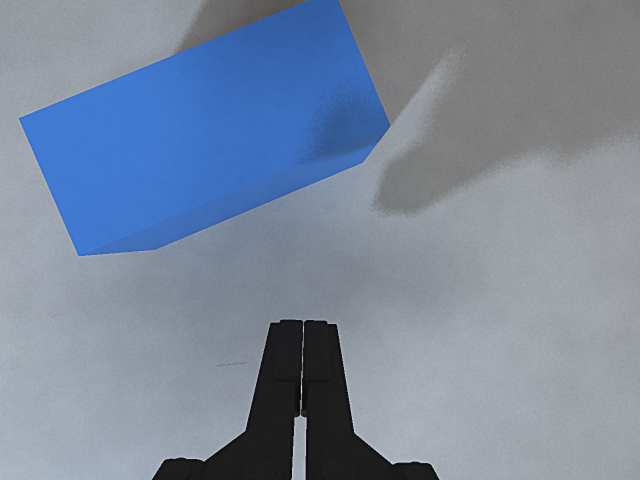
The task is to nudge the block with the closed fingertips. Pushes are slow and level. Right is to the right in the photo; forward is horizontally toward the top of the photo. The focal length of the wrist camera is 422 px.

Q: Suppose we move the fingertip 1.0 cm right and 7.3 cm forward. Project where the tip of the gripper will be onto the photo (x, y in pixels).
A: (336, 79)

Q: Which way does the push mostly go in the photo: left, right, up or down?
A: up

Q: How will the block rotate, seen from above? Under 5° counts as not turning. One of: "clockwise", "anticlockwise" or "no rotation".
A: anticlockwise

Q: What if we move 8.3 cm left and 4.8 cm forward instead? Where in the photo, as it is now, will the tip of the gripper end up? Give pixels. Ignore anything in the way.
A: (3, 167)

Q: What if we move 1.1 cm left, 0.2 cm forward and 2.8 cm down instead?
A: (273, 314)

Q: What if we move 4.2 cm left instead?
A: (151, 339)

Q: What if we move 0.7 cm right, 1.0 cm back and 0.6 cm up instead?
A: (328, 382)

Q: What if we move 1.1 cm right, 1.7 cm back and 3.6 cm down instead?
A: (332, 360)

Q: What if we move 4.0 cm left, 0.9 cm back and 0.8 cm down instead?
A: (169, 362)

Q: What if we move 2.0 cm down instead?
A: (303, 324)
